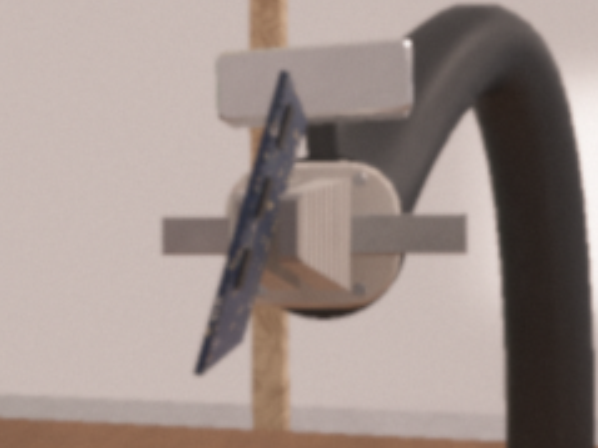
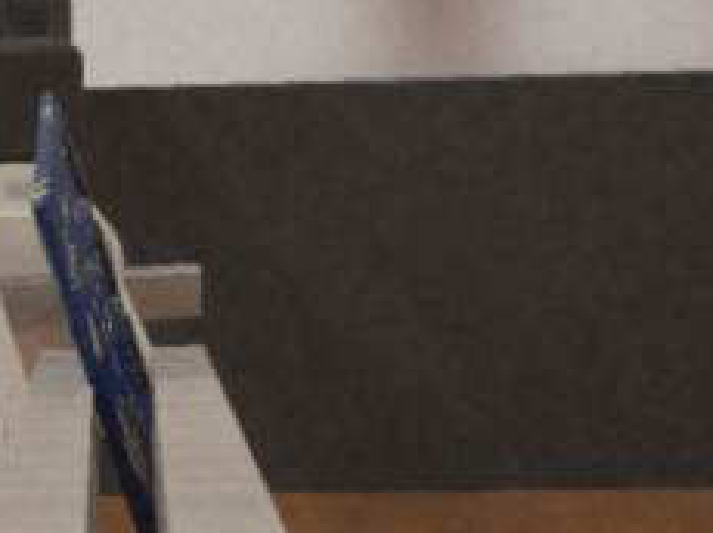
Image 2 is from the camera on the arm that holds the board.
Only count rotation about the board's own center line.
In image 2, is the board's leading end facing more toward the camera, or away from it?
away
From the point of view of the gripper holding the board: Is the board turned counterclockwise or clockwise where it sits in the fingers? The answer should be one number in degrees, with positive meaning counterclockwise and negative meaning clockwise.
16
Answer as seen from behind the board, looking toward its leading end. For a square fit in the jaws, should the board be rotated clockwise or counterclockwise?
clockwise
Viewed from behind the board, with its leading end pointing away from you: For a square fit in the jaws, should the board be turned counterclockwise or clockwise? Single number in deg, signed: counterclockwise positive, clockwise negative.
-16
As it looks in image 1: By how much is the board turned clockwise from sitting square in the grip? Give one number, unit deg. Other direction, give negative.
16
